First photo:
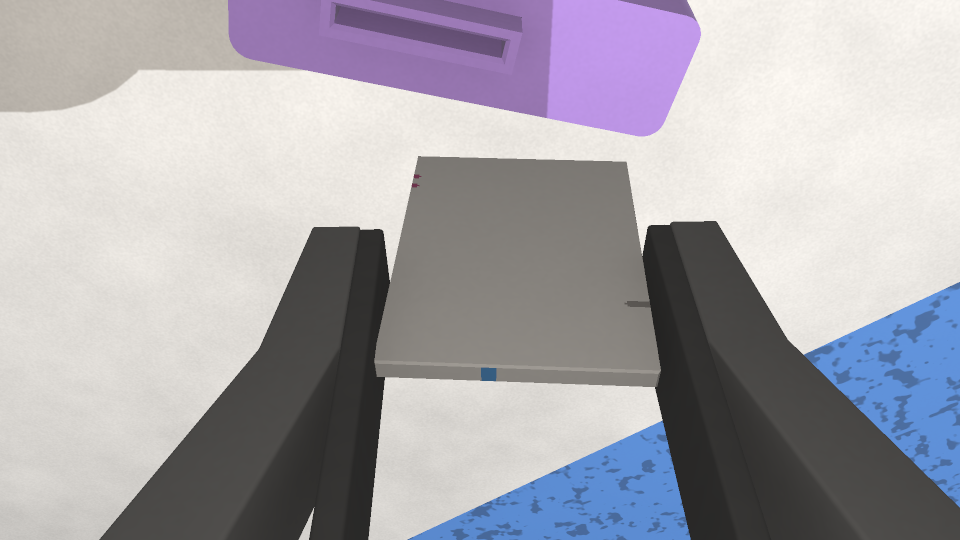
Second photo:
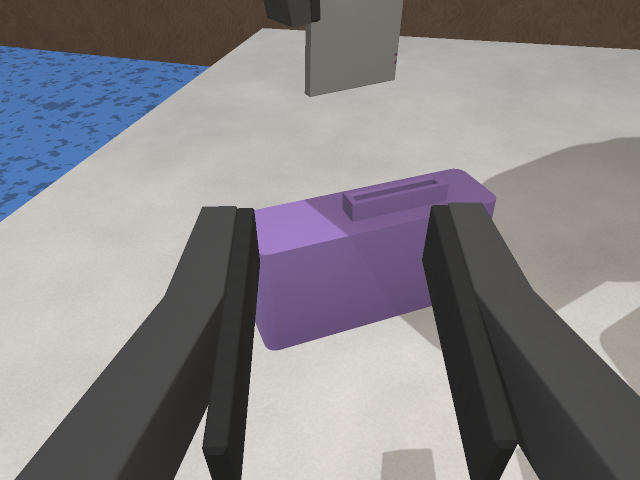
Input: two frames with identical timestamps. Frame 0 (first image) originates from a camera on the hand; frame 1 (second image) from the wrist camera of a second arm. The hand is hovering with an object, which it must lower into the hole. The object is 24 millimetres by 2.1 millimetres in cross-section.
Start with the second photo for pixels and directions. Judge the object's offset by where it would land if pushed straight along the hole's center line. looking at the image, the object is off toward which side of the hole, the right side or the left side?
the left side
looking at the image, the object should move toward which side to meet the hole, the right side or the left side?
the right side
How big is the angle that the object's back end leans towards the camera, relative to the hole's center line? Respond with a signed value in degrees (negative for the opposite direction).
-0.9
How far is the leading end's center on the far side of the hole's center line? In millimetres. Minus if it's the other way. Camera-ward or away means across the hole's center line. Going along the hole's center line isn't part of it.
-7
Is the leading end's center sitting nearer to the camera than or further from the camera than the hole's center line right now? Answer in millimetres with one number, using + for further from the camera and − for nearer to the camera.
-7
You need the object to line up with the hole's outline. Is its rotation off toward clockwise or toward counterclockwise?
It's off toward counterclockwise.
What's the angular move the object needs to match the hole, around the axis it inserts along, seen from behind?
12.4 degrees clockwise
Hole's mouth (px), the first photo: [420, 34]
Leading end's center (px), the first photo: [521, 165]
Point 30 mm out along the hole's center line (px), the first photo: [401, 147]
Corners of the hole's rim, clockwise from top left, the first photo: [335, 6], [505, 42], [501, 60], [333, 25]
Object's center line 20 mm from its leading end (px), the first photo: [518, 280]
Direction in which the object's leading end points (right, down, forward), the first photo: [0.05, -0.66, 0.75]
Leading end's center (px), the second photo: [351, 87]
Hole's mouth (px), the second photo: [396, 188]
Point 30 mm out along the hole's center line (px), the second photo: [404, 78]
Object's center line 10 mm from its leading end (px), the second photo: [354, 42]
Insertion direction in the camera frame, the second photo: [0.01, 0.81, 0.58]
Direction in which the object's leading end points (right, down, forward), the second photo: [-0.03, 0.82, 0.57]
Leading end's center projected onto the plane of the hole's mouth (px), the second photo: [349, 199]
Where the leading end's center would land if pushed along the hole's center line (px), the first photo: [516, 49]
